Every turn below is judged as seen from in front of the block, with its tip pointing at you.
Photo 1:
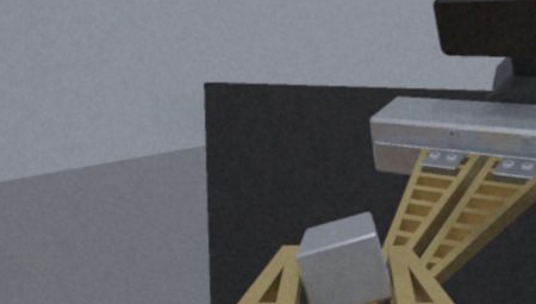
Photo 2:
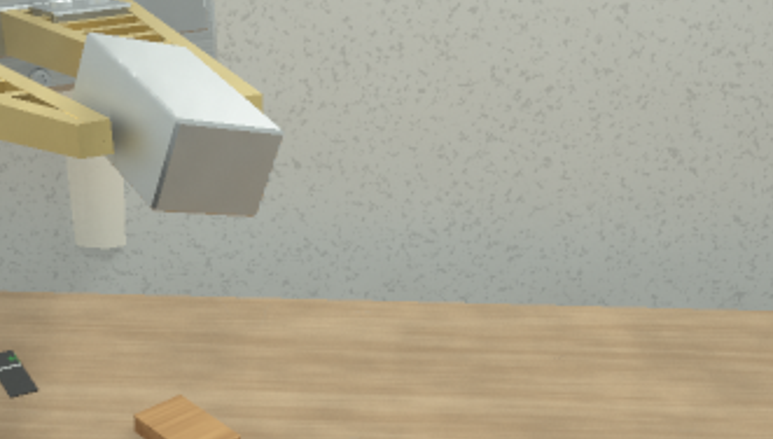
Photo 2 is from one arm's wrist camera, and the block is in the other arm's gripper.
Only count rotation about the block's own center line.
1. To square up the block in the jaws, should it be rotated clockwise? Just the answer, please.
no
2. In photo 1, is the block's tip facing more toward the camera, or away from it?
away
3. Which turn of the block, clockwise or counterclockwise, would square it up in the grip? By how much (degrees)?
16° counterclockwise
